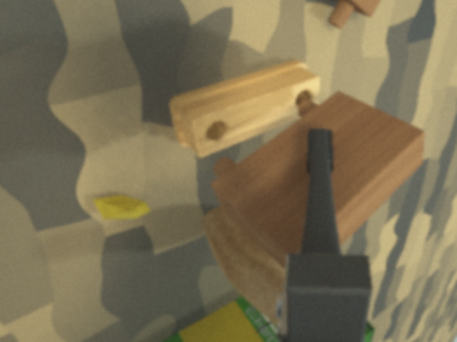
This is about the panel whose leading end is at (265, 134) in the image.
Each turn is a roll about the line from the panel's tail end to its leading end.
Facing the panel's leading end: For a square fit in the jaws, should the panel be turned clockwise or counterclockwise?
counterclockwise
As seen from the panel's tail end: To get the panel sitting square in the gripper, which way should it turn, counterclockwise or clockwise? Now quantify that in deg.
clockwise, 11°
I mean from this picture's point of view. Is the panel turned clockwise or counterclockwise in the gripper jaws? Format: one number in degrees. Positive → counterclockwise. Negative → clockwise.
11
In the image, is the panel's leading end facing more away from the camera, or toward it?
away
